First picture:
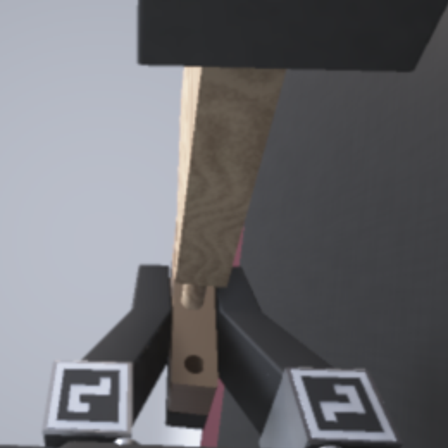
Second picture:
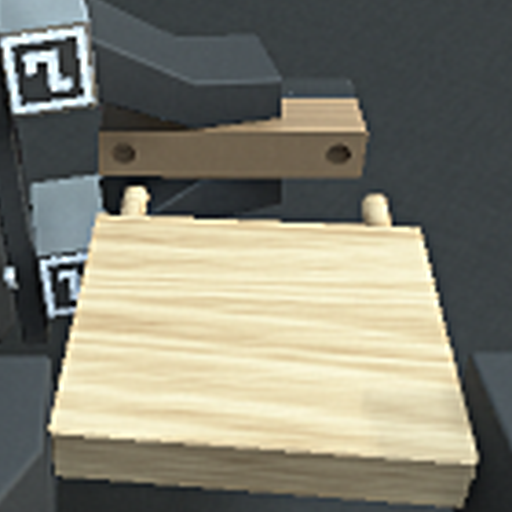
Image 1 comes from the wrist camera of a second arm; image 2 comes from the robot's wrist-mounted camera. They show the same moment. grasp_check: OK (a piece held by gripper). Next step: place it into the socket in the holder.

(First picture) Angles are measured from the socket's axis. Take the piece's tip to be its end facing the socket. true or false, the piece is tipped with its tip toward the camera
false
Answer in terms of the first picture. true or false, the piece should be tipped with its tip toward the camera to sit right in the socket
true
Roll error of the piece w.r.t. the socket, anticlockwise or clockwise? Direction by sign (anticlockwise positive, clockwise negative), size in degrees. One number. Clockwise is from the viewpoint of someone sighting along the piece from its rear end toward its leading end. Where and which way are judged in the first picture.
0
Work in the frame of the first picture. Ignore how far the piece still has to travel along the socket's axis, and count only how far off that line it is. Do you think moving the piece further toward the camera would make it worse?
No
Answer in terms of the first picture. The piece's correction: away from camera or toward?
Toward the camera.
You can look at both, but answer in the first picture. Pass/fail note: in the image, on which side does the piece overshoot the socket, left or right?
Left
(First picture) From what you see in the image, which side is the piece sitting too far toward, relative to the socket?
The left
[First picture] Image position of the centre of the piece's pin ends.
[192, 224]
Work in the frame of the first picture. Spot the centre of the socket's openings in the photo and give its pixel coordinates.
[194, 289]
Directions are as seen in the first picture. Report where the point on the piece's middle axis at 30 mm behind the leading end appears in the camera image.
[209, 114]
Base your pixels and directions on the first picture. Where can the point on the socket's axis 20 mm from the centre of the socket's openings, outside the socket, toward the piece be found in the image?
[203, 236]
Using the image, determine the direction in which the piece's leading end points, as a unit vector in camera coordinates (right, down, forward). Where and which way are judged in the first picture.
[0.05, 0.64, 0.77]
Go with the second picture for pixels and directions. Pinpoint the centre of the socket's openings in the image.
[229, 154]
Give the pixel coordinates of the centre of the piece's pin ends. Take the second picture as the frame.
[252, 198]
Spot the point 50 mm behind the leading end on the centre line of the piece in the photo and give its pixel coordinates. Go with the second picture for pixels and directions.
[254, 382]
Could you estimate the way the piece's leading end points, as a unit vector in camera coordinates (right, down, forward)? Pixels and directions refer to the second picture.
[0.14, -0.60, 0.79]
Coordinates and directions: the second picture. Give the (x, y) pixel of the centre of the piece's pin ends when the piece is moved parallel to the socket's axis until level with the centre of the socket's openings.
[246, 144]
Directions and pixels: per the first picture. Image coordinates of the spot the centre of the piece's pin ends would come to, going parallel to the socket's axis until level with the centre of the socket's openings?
[184, 279]
